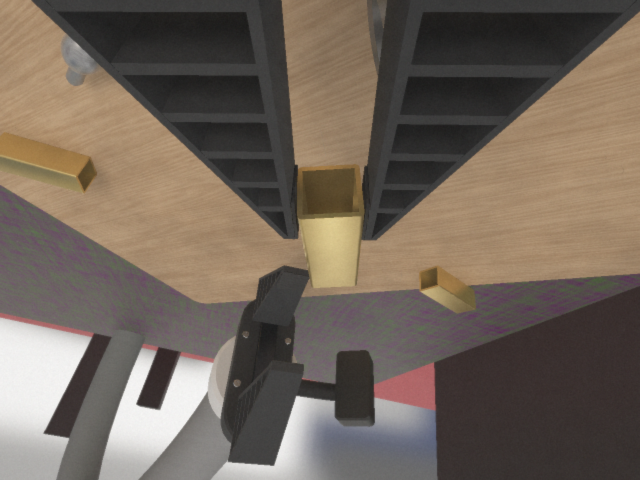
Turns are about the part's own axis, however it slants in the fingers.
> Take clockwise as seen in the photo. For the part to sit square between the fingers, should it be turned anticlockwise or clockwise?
Clockwise
